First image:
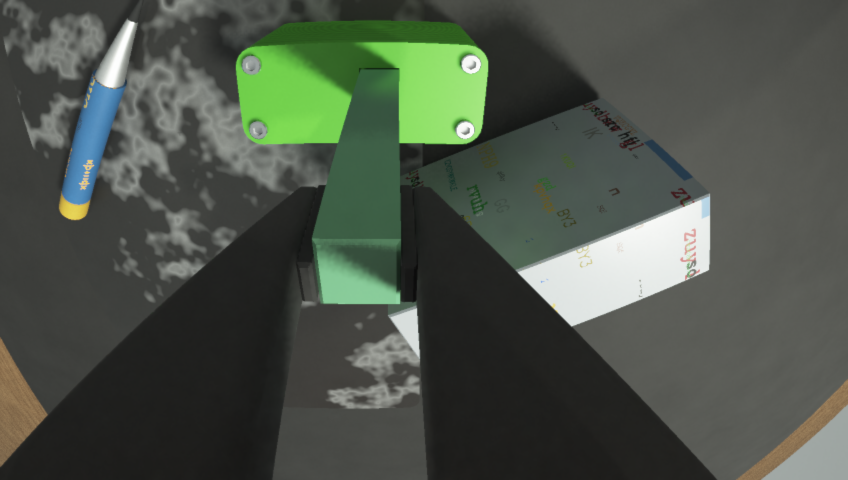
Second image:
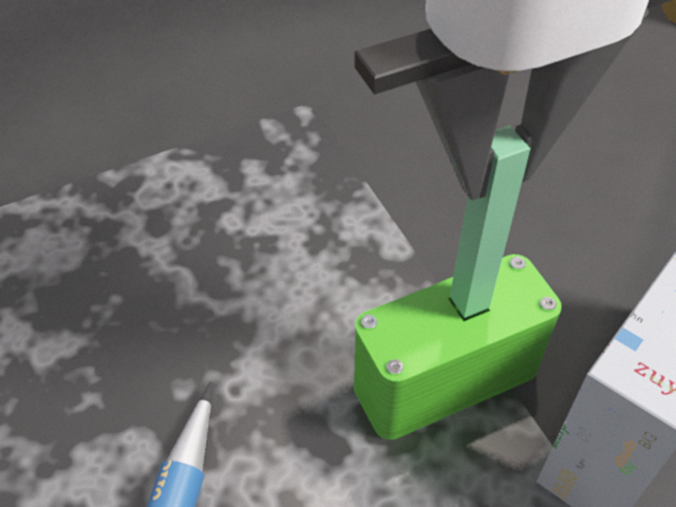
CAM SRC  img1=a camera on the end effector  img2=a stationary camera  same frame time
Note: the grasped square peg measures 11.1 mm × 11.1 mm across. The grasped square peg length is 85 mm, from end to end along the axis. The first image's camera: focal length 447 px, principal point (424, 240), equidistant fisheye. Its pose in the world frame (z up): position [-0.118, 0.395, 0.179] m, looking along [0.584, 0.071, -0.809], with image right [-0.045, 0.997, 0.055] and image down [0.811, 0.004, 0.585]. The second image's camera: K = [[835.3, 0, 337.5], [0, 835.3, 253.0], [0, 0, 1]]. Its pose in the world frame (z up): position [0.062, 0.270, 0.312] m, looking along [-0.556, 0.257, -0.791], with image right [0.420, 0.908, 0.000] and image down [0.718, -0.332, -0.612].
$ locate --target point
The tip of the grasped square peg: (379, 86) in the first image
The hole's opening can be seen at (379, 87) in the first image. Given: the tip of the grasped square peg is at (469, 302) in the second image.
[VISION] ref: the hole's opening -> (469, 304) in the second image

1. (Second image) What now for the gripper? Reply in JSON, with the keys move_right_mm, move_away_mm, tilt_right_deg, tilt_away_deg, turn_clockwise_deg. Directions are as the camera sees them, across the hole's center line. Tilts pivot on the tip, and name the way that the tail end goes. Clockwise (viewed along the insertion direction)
{"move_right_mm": 0.1, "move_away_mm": -0.4, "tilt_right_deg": 0, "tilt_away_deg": 0, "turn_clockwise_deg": 0}
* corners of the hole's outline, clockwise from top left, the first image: (358, 67), (399, 68), (398, 105), (359, 105)
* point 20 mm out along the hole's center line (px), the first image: (376, 108)
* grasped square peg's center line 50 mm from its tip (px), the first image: (370, 158)
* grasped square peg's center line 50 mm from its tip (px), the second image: (487, 217)
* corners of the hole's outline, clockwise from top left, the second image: (447, 298), (474, 287), (490, 310), (463, 322)
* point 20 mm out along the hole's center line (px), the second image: (476, 273)
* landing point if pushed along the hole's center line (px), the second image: (469, 303)
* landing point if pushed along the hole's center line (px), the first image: (379, 85)
